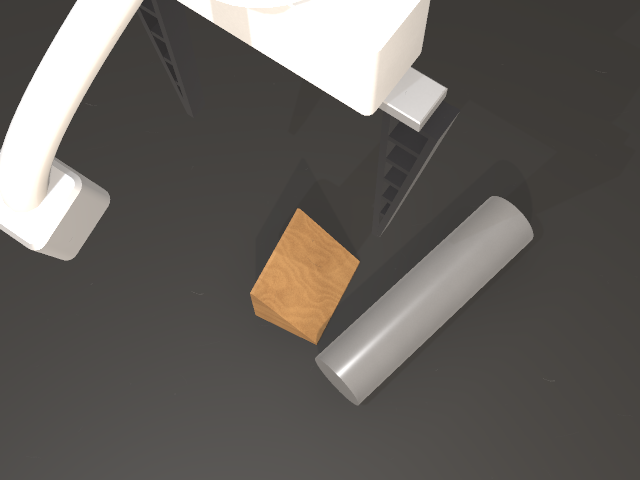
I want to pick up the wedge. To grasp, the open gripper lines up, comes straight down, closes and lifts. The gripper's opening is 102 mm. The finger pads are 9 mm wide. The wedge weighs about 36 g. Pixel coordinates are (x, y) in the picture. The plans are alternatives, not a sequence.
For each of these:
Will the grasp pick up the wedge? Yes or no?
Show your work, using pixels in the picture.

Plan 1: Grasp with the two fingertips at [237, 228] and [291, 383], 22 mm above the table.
Way in: clear.
The fingers overlap it by 22 mm from their tips.
They meet a corner or a slope.
That's too steep for friction to hold.
Answer: No

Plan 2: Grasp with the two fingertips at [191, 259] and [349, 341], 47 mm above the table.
Way in: clear.
Between the pads: nothing. They close 4 mm short of it.
Answer: No
